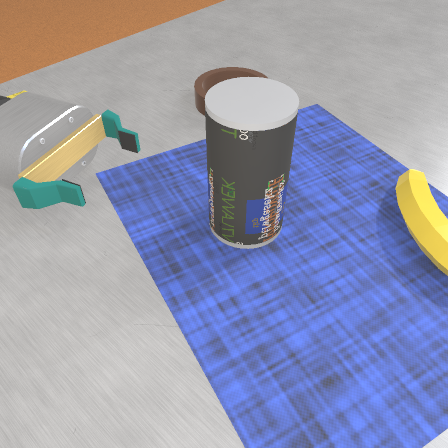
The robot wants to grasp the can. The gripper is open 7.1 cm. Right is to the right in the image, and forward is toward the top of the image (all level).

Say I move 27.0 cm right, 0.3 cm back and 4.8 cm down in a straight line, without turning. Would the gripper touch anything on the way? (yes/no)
yes
